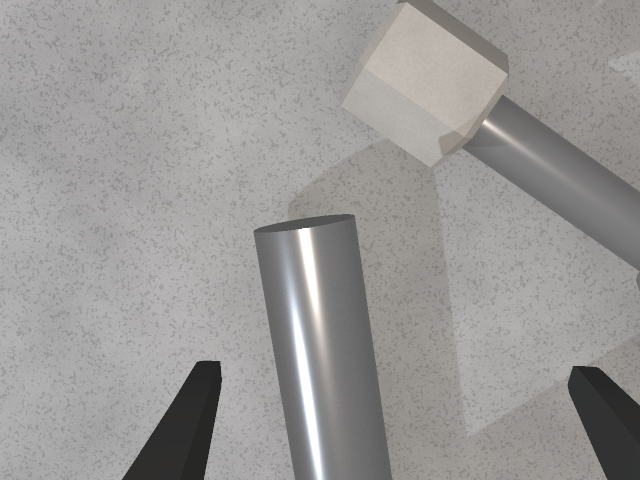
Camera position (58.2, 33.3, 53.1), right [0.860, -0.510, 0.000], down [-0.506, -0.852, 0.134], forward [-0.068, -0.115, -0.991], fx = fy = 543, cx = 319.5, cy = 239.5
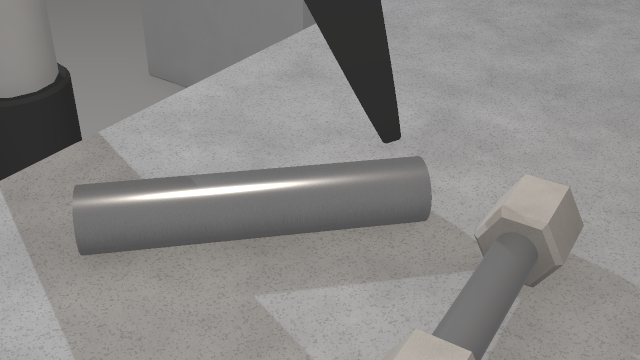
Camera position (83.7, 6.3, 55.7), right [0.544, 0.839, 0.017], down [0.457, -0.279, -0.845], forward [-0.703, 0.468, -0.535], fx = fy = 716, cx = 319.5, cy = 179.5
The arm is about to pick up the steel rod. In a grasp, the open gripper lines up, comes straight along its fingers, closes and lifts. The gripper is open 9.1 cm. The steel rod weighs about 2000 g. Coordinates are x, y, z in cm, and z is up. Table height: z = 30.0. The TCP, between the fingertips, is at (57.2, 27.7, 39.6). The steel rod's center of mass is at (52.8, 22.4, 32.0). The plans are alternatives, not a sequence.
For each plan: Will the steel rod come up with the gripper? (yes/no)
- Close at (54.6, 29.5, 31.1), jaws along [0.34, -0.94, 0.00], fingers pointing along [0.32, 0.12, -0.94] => no
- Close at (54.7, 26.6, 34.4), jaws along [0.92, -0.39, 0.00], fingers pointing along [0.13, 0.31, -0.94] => no
